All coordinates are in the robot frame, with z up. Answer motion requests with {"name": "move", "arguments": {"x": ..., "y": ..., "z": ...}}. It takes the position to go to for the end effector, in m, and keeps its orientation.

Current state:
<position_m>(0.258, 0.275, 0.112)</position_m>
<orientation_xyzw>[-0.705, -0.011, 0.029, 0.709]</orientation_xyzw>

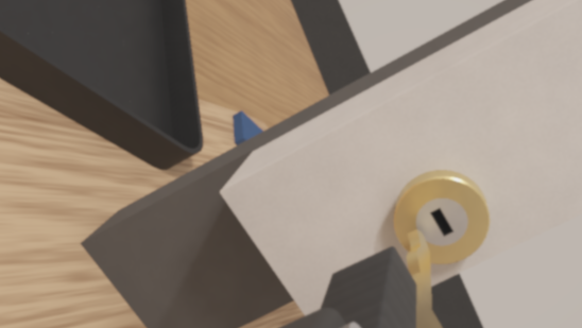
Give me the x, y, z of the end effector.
(0.258, 0.275, 0.112)
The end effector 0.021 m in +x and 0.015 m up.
{"name": "move", "arguments": {"x": 0.279, "y": 0.275, "z": 0.127}}
